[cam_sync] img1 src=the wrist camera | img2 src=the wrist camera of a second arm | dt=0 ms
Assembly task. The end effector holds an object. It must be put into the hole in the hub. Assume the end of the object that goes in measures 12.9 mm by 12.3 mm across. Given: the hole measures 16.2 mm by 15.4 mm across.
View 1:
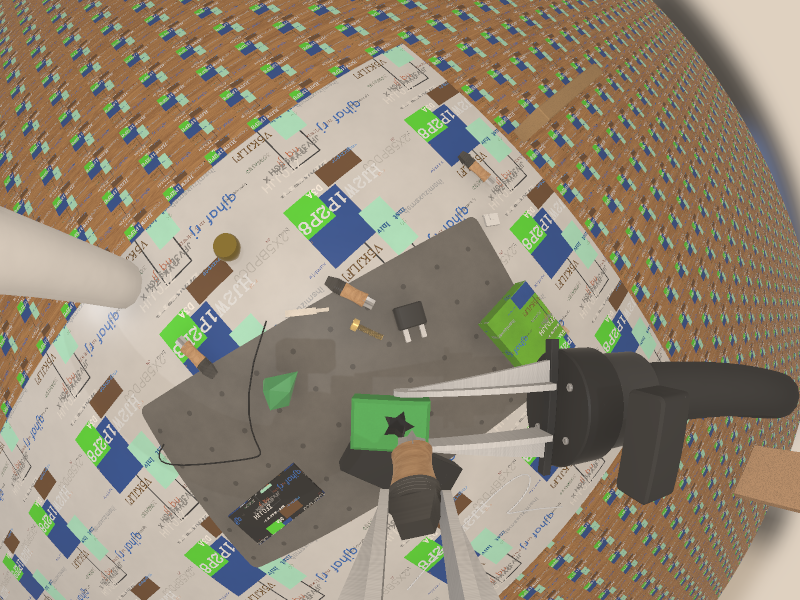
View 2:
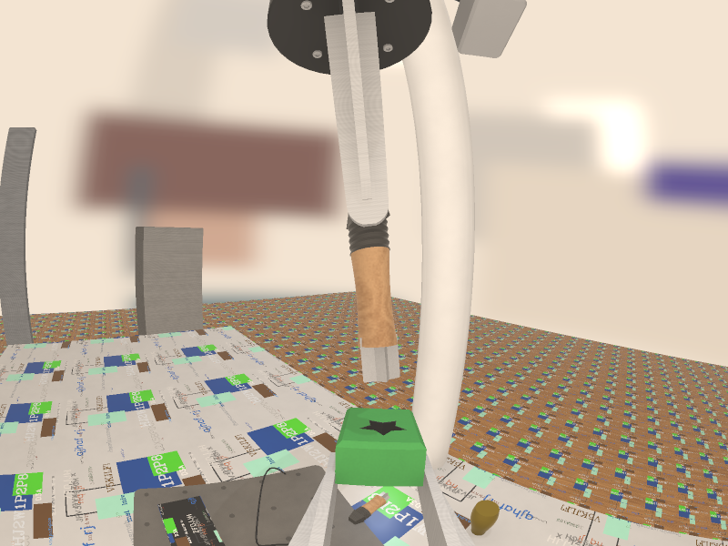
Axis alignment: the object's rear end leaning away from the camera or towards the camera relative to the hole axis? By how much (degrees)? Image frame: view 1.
away, 7°
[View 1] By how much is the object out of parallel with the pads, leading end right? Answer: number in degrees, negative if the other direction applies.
0
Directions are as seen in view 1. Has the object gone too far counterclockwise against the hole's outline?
Yes
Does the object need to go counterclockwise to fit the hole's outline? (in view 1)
No
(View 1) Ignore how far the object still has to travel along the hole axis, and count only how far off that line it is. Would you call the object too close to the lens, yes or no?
No
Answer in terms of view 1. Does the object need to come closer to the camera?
Yes.
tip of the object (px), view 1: (411, 441)
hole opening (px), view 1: (398, 426)
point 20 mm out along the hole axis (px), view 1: (397, 437)
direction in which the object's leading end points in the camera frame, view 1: [0.01, -0.05, 1.00]
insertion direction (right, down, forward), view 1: [0.01, 0.07, 1.00]
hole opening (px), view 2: (383, 426)
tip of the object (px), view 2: (380, 379)
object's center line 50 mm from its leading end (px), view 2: (367, 232)
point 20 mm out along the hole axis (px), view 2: (385, 374)
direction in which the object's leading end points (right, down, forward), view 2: [0.08, 0.99, -0.12]
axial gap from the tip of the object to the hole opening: 20 mm
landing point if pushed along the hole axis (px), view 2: (377, 433)
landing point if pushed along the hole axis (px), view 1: (410, 430)
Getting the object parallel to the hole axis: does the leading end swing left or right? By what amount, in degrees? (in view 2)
left, 7°
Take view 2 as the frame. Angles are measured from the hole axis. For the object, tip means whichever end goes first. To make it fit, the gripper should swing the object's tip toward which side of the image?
Left
